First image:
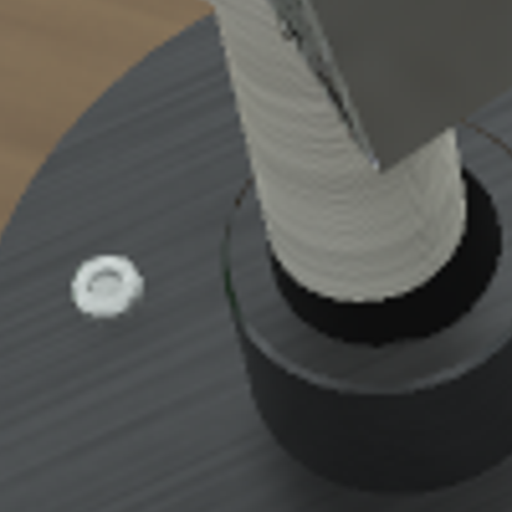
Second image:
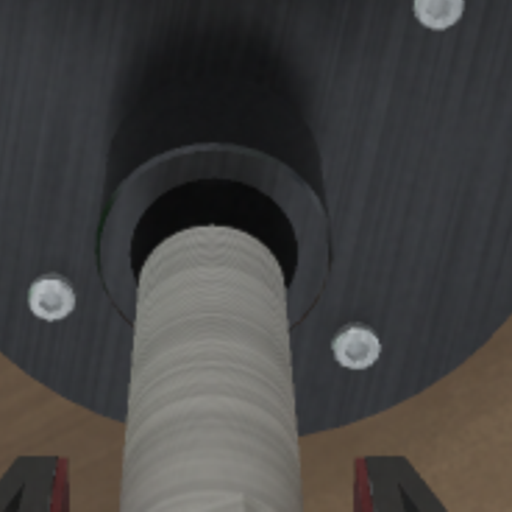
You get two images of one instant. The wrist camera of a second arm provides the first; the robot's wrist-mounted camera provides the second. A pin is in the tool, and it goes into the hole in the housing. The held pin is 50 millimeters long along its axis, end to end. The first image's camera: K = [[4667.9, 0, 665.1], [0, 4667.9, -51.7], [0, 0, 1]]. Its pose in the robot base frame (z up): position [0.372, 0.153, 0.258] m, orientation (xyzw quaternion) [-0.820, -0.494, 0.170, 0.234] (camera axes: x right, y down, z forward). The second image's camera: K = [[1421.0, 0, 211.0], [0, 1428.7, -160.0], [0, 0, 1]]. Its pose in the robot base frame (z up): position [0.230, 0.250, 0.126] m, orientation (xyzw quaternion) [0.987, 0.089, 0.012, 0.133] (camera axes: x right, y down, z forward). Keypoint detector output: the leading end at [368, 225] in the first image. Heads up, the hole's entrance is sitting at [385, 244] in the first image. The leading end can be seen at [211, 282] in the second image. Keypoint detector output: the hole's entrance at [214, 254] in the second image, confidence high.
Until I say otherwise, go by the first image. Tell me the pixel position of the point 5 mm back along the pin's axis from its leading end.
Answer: [359, 180]

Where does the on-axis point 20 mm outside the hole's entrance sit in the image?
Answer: [349, 58]

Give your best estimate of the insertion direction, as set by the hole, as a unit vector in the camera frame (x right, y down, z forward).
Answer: [0.05, 0.55, 0.83]

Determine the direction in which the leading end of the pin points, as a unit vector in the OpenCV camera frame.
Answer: [0.05, 0.55, 0.83]

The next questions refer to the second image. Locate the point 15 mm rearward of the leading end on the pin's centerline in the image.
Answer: [211, 407]

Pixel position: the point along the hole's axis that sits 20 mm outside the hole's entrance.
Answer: [214, 420]

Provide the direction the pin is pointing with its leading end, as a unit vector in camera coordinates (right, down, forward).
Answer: [0.00, -0.26, 0.96]

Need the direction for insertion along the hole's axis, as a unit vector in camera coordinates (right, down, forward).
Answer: [0.00, -0.26, 0.96]

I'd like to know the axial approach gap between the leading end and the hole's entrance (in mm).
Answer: 2.7

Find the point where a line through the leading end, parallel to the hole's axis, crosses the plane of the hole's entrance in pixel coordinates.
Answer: [211, 262]

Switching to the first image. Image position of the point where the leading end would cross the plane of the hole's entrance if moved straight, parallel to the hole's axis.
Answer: [373, 249]
